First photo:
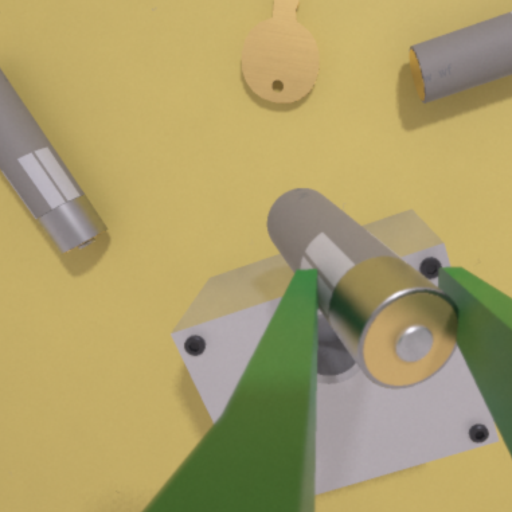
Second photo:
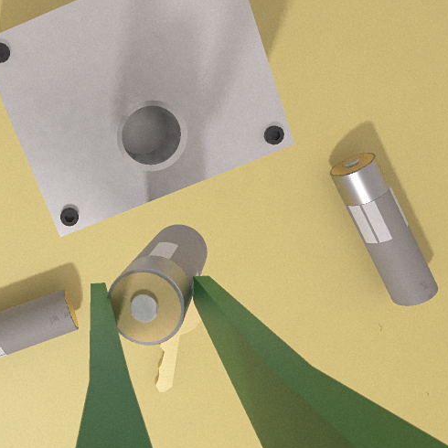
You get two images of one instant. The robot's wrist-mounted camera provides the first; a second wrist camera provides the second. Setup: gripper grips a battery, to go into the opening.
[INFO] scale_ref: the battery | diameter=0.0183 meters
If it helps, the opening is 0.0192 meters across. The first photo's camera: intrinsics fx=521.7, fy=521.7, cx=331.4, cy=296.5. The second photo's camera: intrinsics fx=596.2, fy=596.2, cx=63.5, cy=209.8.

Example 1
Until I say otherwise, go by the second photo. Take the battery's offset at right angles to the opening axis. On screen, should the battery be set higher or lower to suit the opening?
higher

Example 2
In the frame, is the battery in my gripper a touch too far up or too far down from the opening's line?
down

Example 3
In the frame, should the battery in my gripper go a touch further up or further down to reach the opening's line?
up

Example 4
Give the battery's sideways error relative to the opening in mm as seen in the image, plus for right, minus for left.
+9.8 mm

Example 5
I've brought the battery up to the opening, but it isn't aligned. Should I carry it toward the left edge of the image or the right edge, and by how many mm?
The left edge, 9.8 mm

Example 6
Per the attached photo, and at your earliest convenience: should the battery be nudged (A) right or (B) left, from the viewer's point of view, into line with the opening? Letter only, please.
B

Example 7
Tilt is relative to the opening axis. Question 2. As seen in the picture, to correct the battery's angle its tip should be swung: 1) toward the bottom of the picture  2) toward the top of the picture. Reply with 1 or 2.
2

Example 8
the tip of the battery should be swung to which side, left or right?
left

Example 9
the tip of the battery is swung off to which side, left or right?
right

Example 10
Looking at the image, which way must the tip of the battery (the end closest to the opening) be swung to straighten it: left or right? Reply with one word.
left
